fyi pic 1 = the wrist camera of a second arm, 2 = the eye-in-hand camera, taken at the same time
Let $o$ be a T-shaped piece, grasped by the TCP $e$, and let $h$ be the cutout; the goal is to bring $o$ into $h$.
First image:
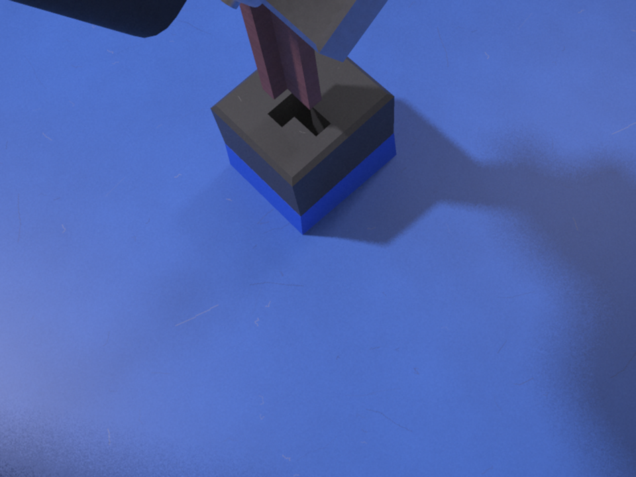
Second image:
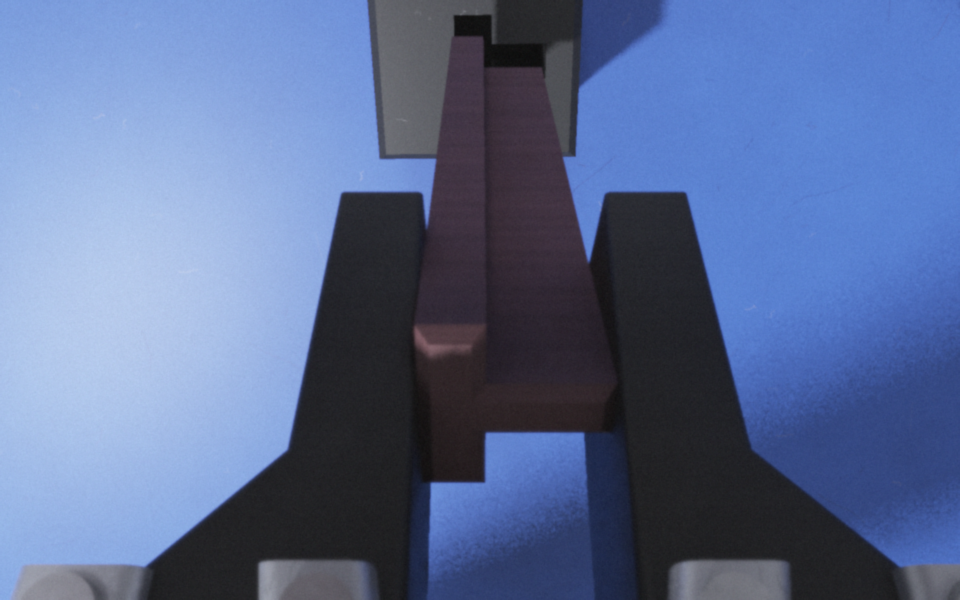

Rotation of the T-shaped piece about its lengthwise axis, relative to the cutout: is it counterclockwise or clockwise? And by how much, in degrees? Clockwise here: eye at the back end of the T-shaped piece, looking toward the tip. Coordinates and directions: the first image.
1° clockwise
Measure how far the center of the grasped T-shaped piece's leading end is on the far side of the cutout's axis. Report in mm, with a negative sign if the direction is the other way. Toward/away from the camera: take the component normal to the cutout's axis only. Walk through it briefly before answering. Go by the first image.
The first image: tip at [299, 90], cutout at [305, 113]
The second image: tip at [496, 79], cutout at [500, 61]
Let g be the gap along the axis, d the offset away from the first image's camera, and s the offset to the right in the first image
s ≈ -0.5 mm
In the first image it looks 6.5 mm out along the axis: 0.51 g + 0.86 d = 6.5
In the second image it looks 2.8 mm out along the axis: 0.25 g - 0.59 d - 0.77 s = 2.8
Solving: g = 11.5 mm, d = 0.8 mm
=> 0.8
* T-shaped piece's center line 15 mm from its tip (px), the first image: [293, 60]
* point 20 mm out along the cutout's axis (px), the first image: [297, 76]
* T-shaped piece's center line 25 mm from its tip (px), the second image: [499, 129]
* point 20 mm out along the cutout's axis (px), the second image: [503, 94]
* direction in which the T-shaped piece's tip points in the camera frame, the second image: [0.00, -0.50, 0.87]
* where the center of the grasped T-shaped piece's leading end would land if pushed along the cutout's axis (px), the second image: [495, 61]
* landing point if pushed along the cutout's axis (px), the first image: [303, 111]
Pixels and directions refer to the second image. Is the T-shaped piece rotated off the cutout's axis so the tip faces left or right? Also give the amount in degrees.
0°
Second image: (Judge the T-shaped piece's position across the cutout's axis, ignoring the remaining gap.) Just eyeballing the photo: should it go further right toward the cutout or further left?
It should go further right.
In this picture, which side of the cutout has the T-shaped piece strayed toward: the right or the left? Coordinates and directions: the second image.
It has strayed toward the left.
